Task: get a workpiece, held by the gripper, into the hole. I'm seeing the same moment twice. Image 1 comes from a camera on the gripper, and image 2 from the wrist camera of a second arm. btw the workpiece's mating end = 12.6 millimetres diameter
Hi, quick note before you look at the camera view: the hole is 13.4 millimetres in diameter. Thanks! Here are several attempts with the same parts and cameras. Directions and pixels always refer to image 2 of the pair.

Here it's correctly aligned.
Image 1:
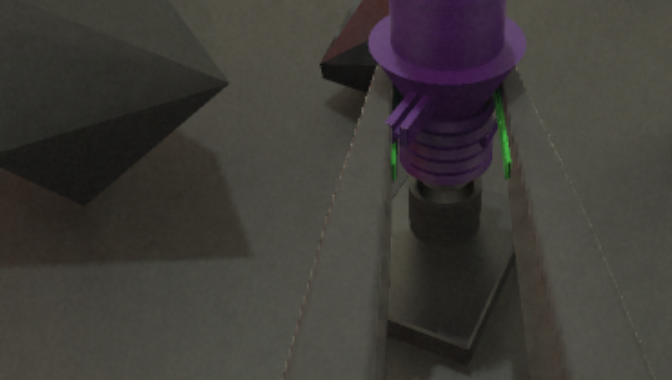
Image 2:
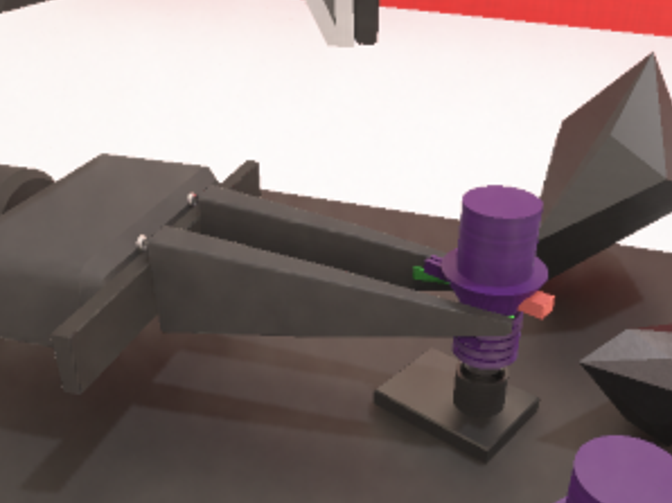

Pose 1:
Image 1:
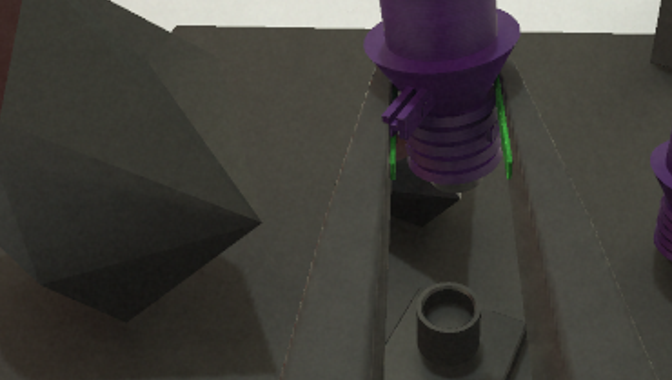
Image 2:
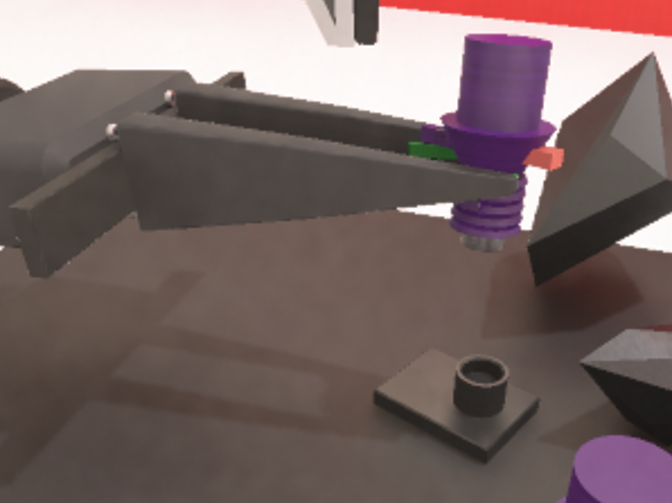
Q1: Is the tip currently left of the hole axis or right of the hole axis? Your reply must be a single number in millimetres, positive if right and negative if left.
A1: -4

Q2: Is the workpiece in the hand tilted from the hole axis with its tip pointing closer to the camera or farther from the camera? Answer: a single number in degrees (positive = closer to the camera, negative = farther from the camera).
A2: 6

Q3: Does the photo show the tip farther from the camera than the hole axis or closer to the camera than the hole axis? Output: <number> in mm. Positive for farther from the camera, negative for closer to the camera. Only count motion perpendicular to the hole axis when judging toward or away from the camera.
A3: -1

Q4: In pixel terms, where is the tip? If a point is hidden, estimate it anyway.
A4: (482, 244)

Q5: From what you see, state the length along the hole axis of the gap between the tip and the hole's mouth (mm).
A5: 46 mm

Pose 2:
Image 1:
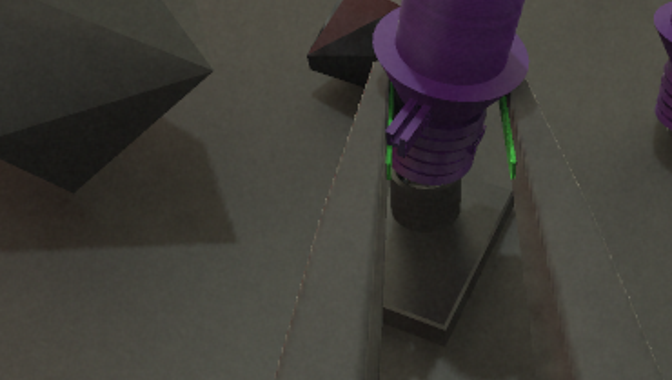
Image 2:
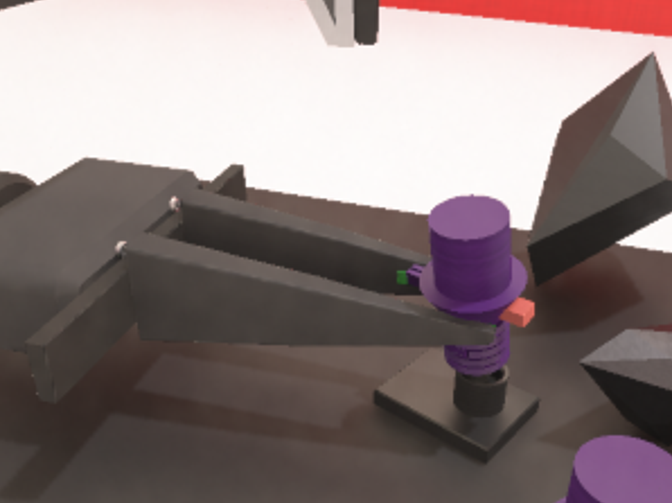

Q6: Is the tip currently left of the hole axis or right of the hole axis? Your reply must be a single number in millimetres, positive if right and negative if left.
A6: -2

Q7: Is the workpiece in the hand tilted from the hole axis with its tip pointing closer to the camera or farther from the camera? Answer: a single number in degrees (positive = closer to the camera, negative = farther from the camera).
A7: -9

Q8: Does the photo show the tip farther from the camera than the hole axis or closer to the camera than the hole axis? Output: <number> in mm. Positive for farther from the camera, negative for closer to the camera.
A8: 0

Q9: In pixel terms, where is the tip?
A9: (477, 365)

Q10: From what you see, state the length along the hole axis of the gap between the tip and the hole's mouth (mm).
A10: 2 mm

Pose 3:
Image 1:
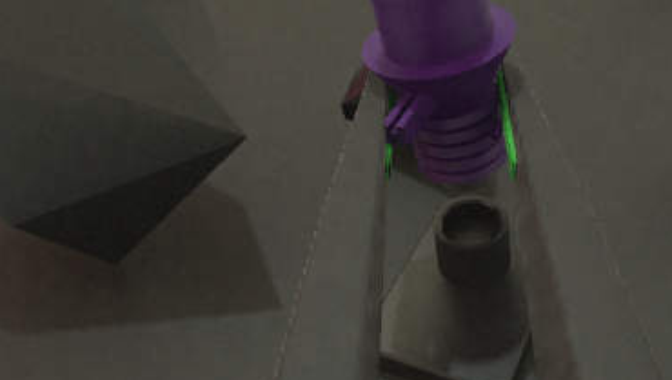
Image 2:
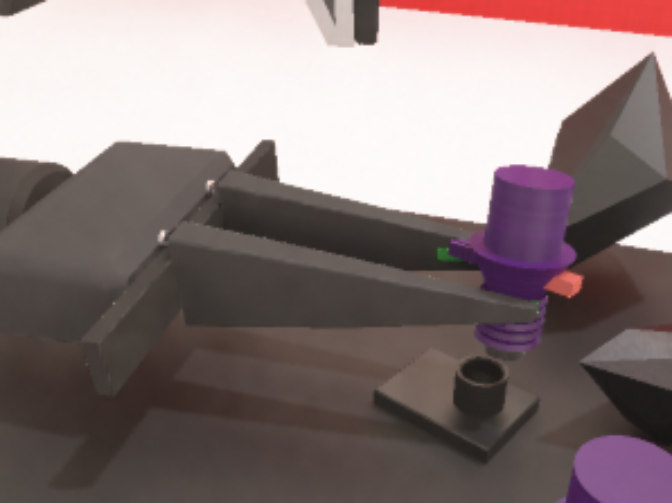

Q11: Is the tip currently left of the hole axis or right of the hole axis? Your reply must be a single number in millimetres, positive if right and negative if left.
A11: 6

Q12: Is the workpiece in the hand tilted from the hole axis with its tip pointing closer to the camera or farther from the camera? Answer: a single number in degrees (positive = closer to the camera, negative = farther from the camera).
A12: 6

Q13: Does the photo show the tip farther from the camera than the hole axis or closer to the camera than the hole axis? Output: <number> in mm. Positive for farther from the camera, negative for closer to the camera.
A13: 0

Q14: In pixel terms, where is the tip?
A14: (503, 351)

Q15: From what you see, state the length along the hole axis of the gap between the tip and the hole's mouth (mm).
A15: 9 mm

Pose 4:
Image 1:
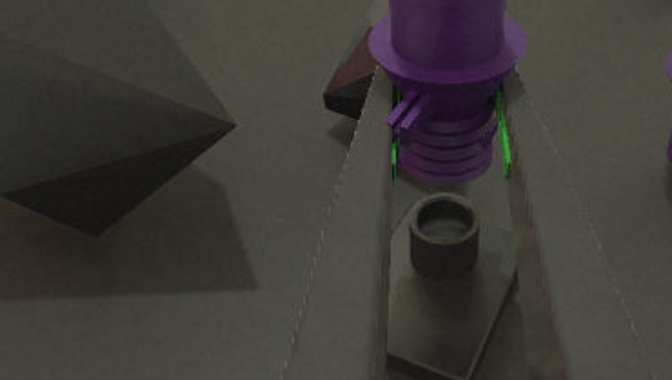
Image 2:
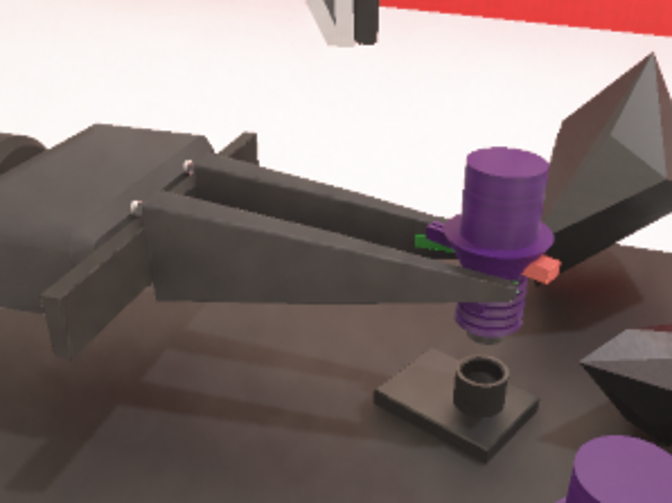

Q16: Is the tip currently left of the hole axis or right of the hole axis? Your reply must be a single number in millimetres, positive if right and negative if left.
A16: 0

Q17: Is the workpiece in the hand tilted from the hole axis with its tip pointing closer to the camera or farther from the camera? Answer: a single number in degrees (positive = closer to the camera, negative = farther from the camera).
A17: 0

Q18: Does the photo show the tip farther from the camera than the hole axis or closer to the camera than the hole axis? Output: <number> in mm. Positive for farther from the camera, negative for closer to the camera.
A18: 0

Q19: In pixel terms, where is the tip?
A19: (485, 333)

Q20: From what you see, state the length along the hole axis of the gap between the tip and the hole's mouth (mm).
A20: 14 mm
